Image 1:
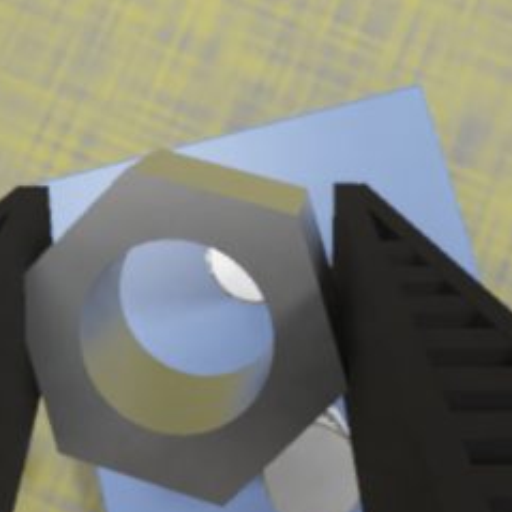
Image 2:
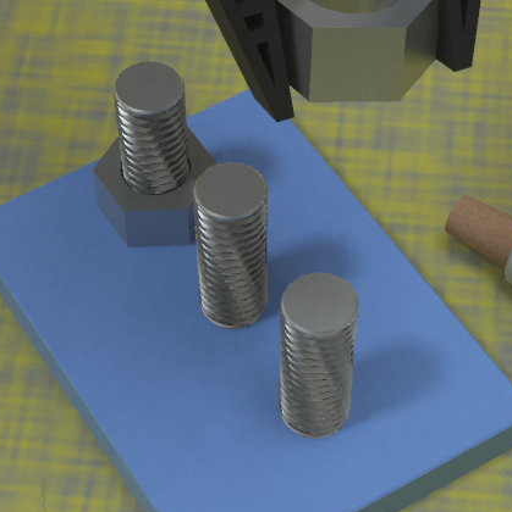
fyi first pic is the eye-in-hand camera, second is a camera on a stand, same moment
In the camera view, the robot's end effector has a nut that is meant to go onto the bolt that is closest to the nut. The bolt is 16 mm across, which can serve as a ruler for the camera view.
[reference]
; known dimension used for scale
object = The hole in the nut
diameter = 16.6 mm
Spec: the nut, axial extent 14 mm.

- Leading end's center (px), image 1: [202, 292]
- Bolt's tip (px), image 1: [255, 254]
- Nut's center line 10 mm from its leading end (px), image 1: [182, 324]
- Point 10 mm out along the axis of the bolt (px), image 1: [254, 254]
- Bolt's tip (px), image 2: [319, 301]
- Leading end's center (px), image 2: [347, 62]
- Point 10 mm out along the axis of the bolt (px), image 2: [321, 271]
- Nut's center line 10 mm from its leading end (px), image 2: [351, 8]
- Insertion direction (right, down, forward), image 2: [0.03, 0.50, 0.86]
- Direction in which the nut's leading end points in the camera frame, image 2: [0.00, 0.71, 0.70]
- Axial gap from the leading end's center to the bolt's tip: 61.5 mm
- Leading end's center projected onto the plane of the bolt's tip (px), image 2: [334, 280]
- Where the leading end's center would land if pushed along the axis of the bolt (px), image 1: [227, 280]
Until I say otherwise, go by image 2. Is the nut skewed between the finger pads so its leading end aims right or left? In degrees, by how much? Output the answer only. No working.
Left, 8 degrees
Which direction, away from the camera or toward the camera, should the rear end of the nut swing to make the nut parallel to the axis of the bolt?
Toward
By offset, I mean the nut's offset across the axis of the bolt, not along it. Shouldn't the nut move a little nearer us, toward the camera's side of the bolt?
Yes
